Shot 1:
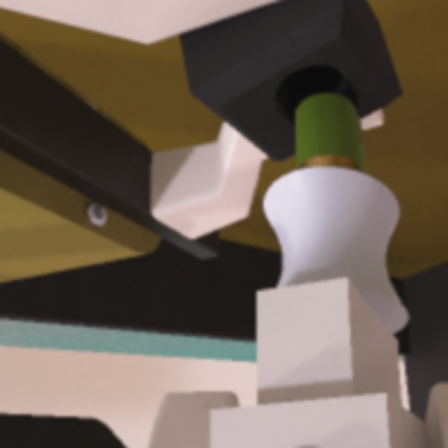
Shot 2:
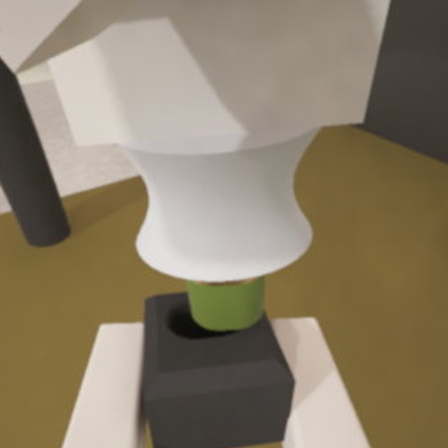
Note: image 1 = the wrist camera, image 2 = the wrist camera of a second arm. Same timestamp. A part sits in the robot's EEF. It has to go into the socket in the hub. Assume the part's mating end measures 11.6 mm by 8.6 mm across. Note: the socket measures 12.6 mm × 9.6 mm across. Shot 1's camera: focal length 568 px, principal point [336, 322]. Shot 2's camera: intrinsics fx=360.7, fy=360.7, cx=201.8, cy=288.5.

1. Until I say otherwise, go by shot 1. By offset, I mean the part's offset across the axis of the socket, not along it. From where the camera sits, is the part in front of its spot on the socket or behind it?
behind

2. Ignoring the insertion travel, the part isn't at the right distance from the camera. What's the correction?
Bring it closer to the camera.

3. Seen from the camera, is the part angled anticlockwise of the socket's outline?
No

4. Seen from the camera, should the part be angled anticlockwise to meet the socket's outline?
Yes

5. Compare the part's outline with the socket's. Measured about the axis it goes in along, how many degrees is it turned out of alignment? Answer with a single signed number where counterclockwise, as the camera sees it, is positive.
-9 degrees

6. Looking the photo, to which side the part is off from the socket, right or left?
Right

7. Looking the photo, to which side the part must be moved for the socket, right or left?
Left

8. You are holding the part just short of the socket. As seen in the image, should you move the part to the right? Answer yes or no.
No

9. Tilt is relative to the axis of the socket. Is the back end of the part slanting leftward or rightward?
It slants leftward.

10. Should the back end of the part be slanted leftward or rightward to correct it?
It should be slanted rightward.
